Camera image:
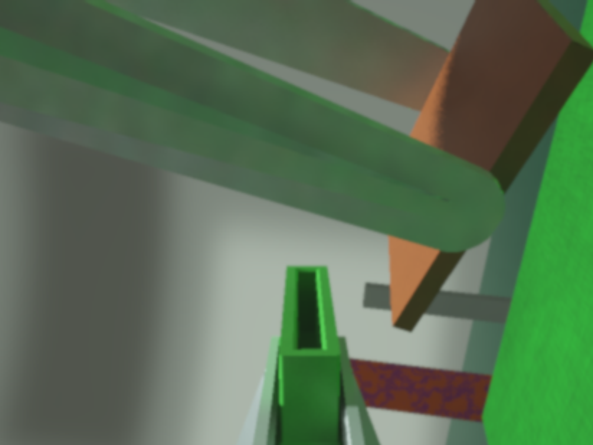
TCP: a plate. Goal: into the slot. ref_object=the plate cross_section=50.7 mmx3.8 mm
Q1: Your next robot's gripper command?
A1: Tilt the plate's rear end 19.9° to the left and 19.7° further from the camera, pivoting on its leading end. Twist it 2.2° anticlockwise, as seen from its rear end. Move the plate 19.5 mm to the left and 9.9 mm further from the camera. Then push it straight in.
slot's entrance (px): (308, 301)
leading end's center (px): (396, 247)
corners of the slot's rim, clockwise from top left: (297, 268), (316, 268), (323, 347), (296, 348)
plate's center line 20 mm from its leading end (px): (442, 164)
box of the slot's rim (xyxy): [296, 268, 323, 348]
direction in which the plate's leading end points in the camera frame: [-0.33, 0.65, 0.69]
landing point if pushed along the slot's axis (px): (391, 319)
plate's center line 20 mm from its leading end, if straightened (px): (403, 147)
